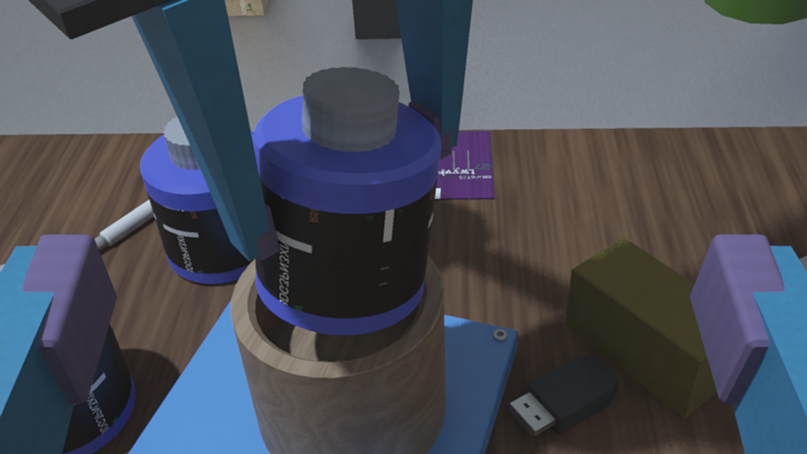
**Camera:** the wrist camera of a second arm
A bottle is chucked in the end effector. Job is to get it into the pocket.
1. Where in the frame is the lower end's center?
(340, 284)
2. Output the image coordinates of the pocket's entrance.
(337, 293)
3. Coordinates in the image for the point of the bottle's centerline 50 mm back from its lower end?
(348, 134)
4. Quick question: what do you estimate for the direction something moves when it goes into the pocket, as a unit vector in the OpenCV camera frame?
[0.05, 0.76, 0.65]
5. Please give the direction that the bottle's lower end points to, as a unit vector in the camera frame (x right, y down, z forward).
[-0.09, 0.82, 0.56]
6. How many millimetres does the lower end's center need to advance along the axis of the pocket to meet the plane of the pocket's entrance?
6 mm
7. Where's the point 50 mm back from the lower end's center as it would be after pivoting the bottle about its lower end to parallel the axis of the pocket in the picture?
(322, 145)
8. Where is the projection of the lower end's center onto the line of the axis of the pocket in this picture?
(335, 278)
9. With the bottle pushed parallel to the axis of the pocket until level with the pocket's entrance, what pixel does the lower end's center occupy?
(342, 298)
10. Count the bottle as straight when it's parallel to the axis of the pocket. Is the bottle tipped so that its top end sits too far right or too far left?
right
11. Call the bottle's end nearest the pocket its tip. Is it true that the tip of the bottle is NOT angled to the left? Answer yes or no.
no
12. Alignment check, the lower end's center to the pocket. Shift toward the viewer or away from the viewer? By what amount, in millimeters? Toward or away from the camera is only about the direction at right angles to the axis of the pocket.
Away, 3 mm
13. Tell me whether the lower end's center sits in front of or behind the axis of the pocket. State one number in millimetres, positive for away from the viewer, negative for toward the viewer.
-3
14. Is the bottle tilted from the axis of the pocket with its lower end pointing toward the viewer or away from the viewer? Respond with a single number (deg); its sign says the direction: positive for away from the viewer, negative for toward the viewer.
-5
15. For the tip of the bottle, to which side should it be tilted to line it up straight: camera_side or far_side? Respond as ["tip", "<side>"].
["tip", "far_side"]
